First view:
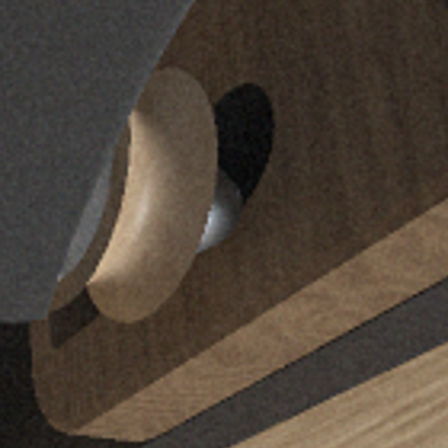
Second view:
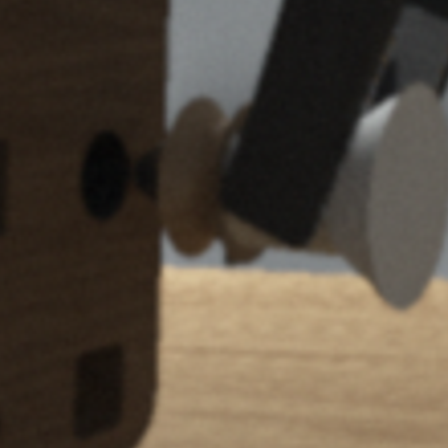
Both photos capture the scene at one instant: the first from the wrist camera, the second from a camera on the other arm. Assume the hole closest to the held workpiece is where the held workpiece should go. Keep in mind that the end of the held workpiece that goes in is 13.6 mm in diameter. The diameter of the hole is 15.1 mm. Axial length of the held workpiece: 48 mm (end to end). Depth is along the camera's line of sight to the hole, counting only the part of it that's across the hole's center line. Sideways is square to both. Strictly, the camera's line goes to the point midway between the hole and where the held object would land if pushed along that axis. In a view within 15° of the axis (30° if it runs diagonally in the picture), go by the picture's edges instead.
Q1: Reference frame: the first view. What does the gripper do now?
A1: Shift the held workpiece 7 mm up in the image and 5 mm farther from the camera. Then guide it straight in.
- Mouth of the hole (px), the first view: (230, 151)
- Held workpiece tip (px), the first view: (224, 212)
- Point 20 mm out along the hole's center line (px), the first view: (75, 116)
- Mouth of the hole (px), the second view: (105, 176)
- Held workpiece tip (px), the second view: (142, 172)
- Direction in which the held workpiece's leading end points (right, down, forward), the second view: [-0.84, -0.08, 0.53]
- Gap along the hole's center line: 2 mm
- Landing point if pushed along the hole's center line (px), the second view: (132, 171)
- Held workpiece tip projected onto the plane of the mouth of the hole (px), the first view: (238, 215)
